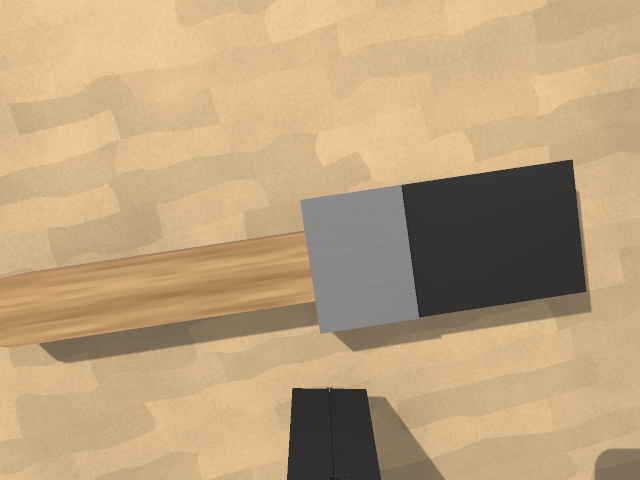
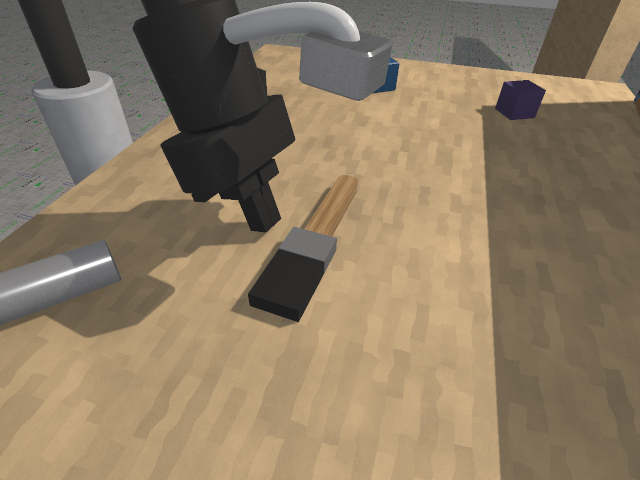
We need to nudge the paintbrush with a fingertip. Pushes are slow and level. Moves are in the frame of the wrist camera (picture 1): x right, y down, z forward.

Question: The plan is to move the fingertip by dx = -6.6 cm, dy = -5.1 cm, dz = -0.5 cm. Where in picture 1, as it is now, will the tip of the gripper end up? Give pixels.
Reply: (81, 228)

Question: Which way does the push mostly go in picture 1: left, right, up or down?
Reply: left

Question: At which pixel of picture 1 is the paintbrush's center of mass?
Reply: (320, 262)

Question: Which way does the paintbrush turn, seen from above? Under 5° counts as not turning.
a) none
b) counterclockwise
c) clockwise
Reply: c
